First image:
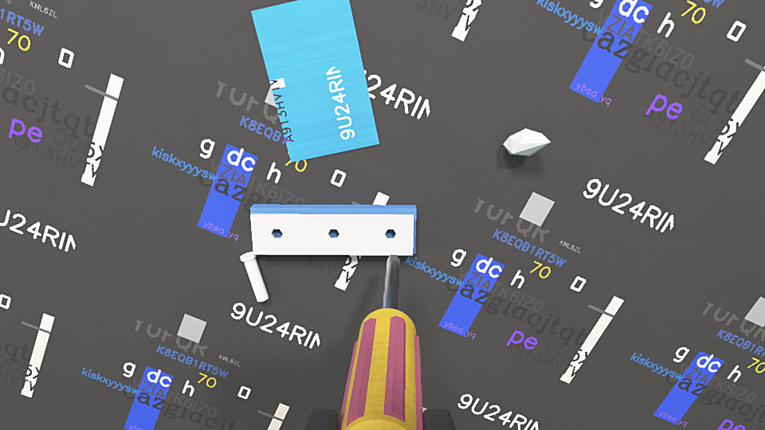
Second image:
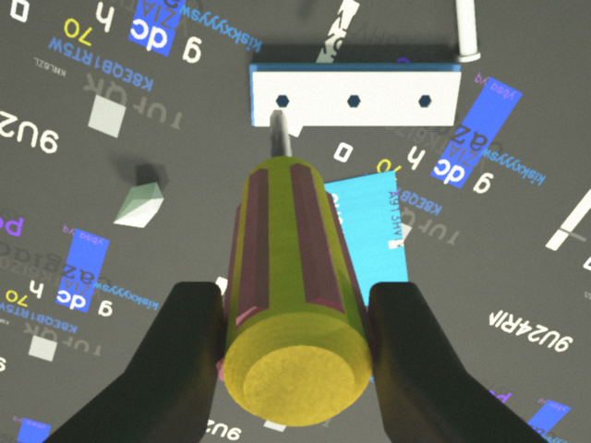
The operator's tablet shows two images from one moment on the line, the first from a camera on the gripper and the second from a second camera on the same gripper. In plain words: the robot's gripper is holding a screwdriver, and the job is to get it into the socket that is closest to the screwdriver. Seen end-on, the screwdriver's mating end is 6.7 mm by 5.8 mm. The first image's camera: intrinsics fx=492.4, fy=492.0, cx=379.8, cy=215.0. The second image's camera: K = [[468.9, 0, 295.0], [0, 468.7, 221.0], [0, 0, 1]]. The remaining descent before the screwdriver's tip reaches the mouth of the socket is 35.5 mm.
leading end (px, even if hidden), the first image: [393, 259]
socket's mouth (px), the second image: [282, 101]
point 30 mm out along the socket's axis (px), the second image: [281, 117]
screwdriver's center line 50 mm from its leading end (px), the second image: [281, 158]

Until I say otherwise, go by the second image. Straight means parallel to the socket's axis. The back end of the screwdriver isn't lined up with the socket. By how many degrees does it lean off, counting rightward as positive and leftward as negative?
+3°
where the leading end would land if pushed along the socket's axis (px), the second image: [279, 97]
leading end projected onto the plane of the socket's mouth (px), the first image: [392, 237]
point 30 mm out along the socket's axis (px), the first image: [391, 252]

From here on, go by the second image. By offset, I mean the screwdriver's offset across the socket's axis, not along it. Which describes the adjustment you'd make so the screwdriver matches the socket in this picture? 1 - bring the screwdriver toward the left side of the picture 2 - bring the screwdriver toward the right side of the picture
2

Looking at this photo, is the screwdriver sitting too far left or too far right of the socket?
It's sitting too far left.

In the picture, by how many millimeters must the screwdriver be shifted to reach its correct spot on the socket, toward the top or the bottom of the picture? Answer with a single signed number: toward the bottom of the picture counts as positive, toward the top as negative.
+2 mm

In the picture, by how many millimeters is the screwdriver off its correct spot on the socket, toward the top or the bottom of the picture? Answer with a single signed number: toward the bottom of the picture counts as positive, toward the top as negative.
-2 mm

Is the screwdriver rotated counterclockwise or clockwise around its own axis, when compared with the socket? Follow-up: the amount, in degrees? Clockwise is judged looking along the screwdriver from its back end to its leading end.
0 deg
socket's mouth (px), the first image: [390, 234]
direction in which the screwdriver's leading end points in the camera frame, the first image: [0.05, -0.27, 0.96]
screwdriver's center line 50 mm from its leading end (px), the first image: [390, 301]
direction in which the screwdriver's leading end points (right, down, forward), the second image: [-0.05, -0.46, 0.89]
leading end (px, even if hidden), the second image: [278, 116]

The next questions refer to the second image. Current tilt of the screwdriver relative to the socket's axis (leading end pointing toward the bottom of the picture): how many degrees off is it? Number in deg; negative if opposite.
-1
